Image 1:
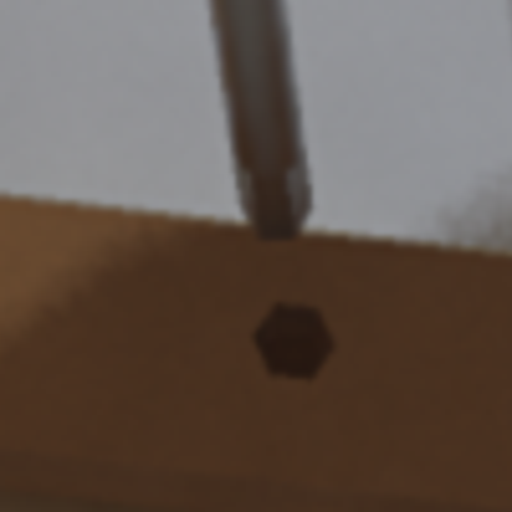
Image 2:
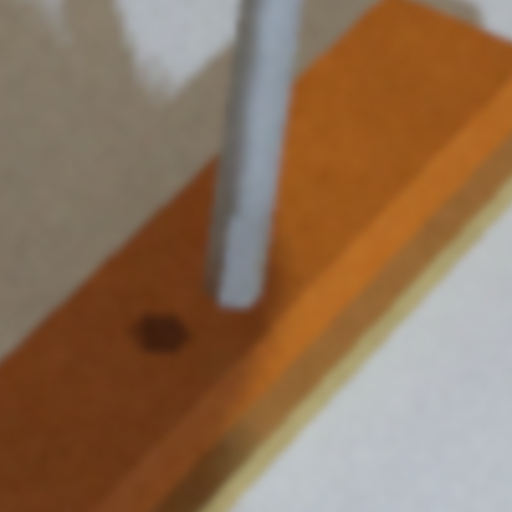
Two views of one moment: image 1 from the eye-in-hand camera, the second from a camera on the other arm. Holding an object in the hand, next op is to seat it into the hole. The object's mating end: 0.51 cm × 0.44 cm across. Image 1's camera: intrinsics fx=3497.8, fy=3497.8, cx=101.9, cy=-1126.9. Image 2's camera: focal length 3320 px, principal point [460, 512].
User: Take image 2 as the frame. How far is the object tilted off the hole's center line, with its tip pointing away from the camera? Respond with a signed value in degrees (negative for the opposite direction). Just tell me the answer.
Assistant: -4
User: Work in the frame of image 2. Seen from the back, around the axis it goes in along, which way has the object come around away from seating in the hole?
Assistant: Counterclockwise
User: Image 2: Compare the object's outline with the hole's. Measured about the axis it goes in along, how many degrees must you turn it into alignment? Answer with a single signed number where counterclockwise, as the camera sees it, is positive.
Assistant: -7 degrees
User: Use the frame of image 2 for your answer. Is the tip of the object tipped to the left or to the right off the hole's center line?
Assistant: left
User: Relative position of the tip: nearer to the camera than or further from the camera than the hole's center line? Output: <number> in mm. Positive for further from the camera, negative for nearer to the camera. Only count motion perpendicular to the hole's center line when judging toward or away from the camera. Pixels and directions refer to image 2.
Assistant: -1.6
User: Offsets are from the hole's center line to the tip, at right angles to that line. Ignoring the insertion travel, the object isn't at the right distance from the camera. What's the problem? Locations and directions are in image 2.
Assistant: It's too close to the camera.
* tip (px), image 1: [277, 211]
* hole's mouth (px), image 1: [294, 341]
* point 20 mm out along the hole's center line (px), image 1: [304, 217]
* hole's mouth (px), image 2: [159, 333]
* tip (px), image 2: [231, 293]
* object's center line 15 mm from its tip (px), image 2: [250, 152]
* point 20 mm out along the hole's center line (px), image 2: [163, 158]
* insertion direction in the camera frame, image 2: [-0.08, 0.71, 0.70]
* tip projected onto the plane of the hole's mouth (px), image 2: [229, 348]
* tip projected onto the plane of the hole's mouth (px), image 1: [274, 250]
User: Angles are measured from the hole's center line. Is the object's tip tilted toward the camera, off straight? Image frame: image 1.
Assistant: Yes.
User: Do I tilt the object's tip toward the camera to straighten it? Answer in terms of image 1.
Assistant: No.
